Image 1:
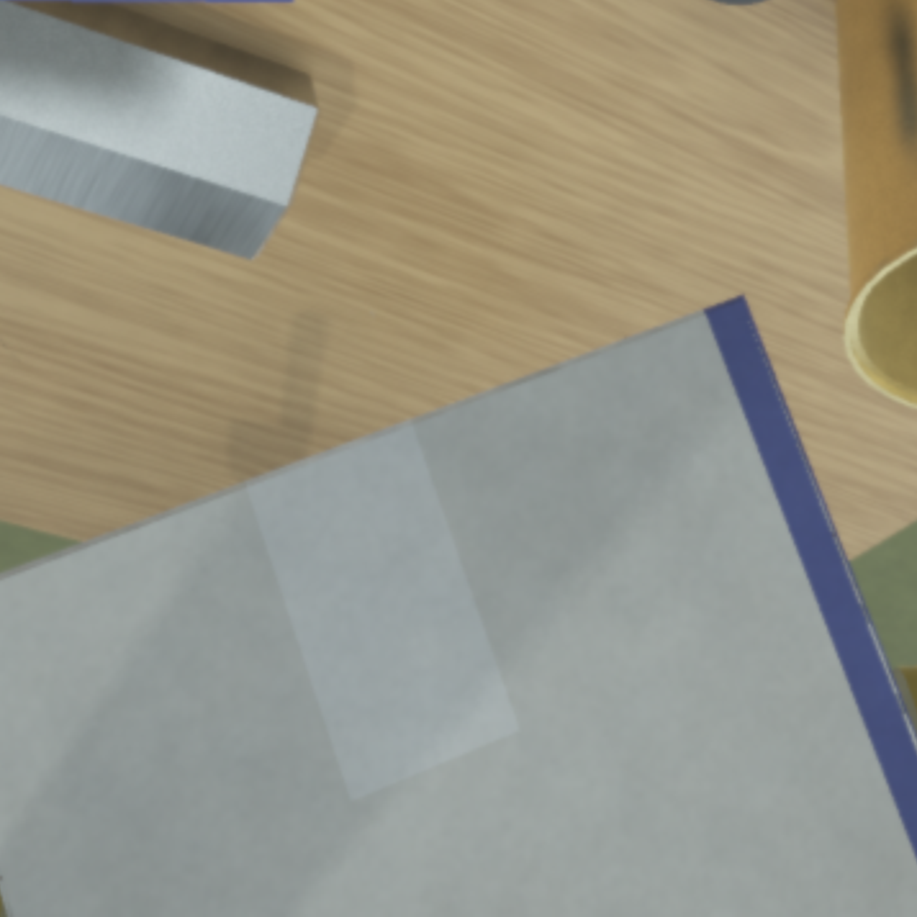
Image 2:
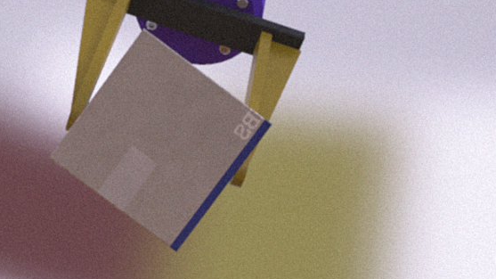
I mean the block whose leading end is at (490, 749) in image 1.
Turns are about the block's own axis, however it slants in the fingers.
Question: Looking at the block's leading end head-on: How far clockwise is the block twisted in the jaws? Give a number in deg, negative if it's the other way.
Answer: +18.3
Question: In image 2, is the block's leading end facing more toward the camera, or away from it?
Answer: Toward
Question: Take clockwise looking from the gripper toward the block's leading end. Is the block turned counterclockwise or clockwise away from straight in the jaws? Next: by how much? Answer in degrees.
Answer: Counterclockwise, 18.3°
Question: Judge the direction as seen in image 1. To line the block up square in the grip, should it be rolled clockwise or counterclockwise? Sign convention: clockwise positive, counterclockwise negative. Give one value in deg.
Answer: +18.3
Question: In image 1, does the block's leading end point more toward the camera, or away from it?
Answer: Away
